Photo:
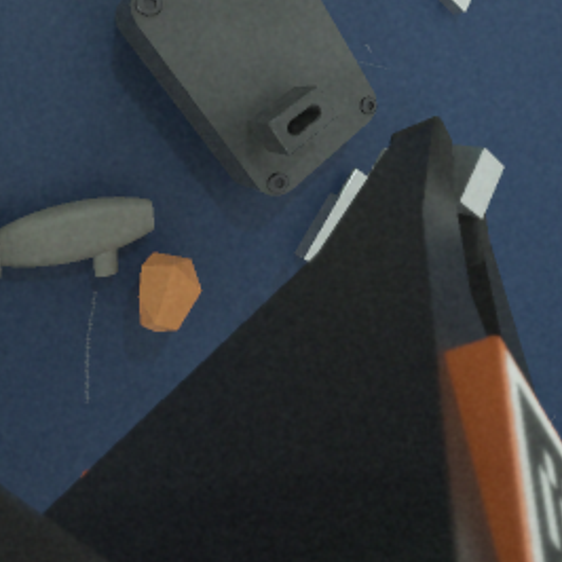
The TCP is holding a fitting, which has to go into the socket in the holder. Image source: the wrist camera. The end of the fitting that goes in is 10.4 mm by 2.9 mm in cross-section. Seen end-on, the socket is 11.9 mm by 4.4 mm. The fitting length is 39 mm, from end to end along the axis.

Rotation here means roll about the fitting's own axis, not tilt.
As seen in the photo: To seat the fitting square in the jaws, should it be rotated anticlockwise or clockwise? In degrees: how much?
19 degrees clockwise
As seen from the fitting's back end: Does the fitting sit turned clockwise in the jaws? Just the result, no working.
No
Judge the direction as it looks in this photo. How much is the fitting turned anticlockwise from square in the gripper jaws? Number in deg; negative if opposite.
19
